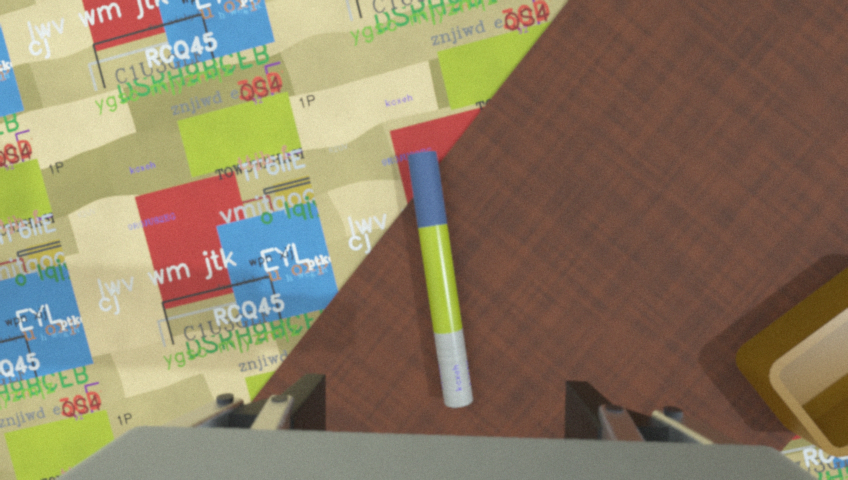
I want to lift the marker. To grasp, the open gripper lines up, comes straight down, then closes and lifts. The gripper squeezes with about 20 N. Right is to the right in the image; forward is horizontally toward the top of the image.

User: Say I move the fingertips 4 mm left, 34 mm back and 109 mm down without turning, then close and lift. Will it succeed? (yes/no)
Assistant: yes
